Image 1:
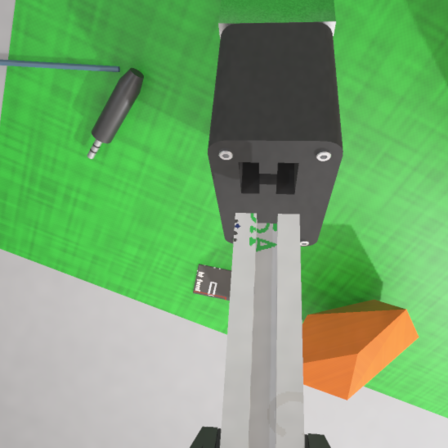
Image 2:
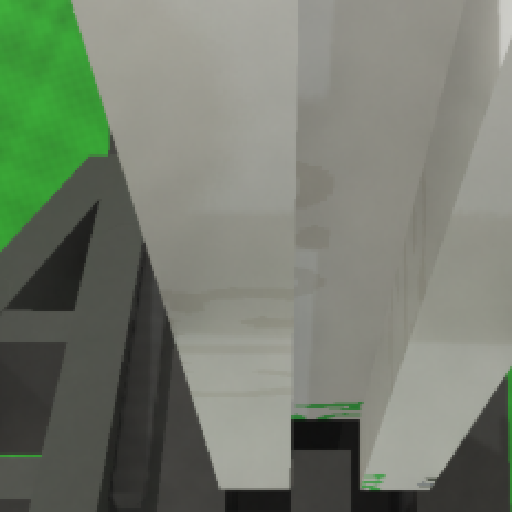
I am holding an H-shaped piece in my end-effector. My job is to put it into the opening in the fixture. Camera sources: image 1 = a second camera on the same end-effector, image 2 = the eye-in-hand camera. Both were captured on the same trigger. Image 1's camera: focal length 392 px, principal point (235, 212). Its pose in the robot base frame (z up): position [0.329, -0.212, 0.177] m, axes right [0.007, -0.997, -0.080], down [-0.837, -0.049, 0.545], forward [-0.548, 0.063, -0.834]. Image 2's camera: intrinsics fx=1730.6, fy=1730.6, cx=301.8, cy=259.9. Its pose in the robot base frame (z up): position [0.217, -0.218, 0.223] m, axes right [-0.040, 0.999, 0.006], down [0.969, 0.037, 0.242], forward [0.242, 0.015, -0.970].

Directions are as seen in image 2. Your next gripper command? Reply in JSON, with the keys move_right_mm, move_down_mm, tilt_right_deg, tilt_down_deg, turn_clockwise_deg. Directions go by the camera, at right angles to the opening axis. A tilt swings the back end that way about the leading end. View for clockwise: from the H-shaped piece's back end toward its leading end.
{"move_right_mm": 0.0, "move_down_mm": 0.0, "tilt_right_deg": 0, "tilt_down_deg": 0, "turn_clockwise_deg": 0}
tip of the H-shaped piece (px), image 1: (266, 227)
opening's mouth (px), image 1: (268, 179)
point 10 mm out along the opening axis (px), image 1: (267, 207)
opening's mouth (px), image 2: (321, 417)
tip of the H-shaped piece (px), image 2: (325, 385)
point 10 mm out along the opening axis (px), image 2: (323, 399)
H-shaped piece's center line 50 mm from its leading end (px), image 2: (343, 227)
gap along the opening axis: 17.0 mm
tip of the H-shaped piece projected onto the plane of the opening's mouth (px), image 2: (321, 418)
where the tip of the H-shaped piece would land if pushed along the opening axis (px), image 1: (268, 179)
